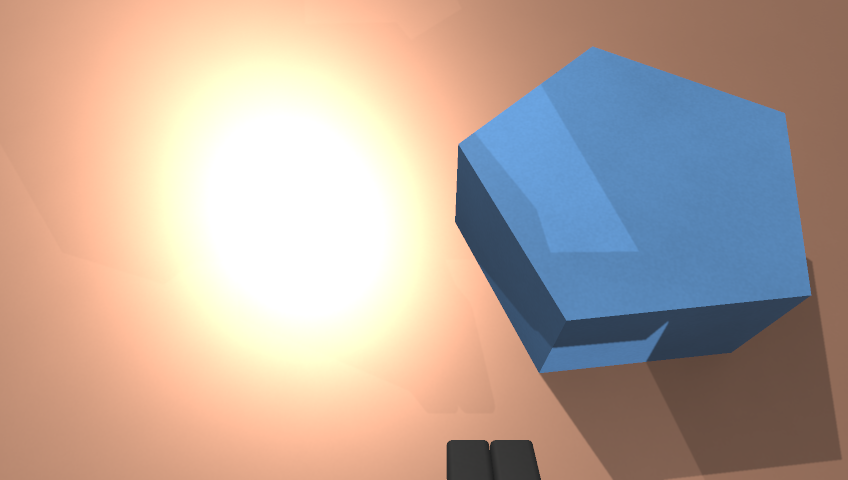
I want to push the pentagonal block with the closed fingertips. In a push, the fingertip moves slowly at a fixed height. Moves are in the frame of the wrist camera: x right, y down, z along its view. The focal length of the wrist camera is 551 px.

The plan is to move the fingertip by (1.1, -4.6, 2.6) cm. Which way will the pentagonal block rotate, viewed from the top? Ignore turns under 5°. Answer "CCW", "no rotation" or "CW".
CW
